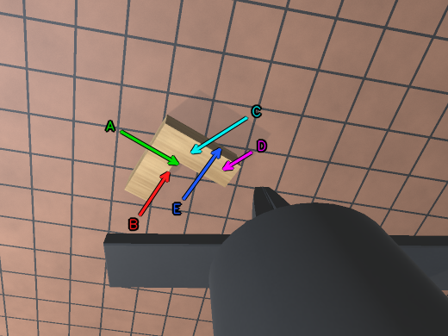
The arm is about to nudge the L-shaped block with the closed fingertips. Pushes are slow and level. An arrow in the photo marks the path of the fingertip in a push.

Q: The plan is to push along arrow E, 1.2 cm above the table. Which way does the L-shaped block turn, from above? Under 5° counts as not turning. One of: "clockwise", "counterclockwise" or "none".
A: counterclockwise
